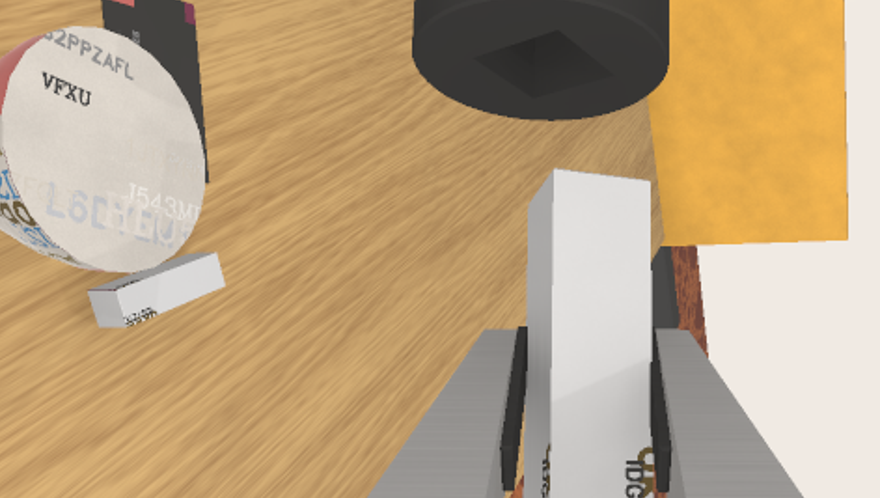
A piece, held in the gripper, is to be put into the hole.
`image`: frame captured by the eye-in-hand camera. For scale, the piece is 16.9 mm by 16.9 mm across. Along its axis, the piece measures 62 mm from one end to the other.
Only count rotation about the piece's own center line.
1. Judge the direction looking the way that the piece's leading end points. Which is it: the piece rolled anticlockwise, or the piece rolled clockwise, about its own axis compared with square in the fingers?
Clockwise
